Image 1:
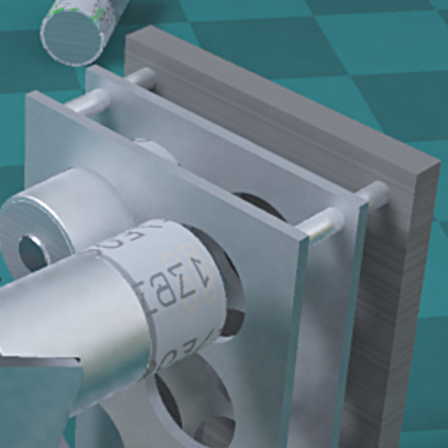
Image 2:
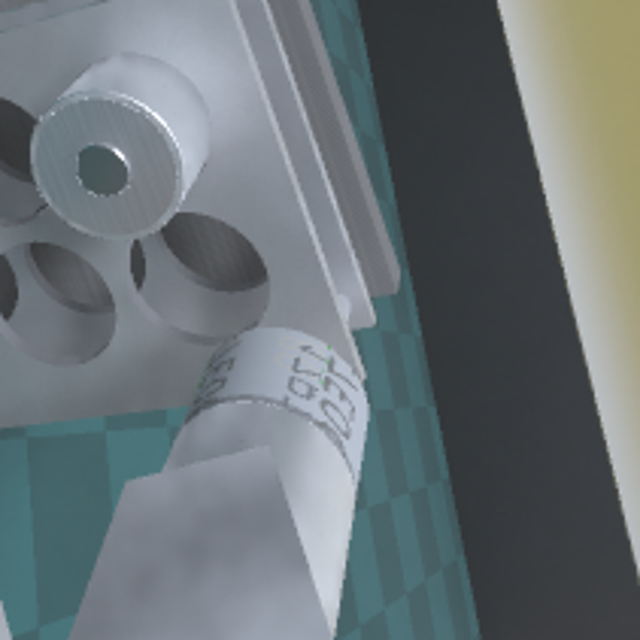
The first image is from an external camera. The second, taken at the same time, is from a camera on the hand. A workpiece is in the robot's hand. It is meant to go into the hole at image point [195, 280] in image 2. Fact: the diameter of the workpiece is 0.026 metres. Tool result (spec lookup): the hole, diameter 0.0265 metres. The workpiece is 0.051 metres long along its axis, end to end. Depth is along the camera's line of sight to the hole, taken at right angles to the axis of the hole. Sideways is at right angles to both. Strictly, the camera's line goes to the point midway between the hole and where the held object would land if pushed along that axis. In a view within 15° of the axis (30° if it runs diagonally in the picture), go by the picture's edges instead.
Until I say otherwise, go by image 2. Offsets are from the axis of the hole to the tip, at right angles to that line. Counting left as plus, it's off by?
-20.3 mm
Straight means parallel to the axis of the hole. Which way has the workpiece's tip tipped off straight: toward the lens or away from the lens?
Away from the lens, by 3°.
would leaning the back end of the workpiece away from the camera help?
yes
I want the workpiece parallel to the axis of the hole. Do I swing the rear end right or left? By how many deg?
0 deg
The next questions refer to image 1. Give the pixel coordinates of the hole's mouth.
[196, 283]
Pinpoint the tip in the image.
[177, 283]
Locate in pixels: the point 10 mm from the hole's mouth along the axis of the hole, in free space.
[163, 302]
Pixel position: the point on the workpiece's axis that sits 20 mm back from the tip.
[100, 320]
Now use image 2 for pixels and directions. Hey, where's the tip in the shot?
[283, 400]
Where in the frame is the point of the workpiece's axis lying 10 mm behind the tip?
[272, 440]
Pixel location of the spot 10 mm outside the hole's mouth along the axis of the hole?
[180, 310]
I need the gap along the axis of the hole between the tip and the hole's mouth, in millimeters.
20.1
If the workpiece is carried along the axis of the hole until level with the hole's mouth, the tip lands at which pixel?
[304, 328]
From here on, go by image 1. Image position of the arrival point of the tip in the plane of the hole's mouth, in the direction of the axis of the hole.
[248, 243]
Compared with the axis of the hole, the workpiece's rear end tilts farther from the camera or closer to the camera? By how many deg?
0 deg
